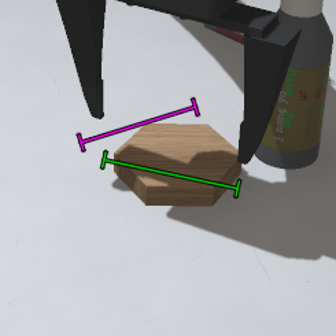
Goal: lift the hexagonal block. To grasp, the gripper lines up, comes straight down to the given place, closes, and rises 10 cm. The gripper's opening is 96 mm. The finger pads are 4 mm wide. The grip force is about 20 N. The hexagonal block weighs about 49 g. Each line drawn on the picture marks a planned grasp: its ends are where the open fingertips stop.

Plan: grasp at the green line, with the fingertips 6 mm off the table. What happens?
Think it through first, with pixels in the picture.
Open fingertips: (104, 159) and (237, 188)
Way in: clear.
The fingers overlap it by 10 mm from their tips.
Width at the pads: 77 mm
Once gripped, the pads press on it about 10° from head-on.
Weight: about 49 g
Center of mass: (178, 163), 13 mm horizontally from the middle of where it's gripped
The pads can hold that.
Answer: It's held firmly, and lifts cleanly.
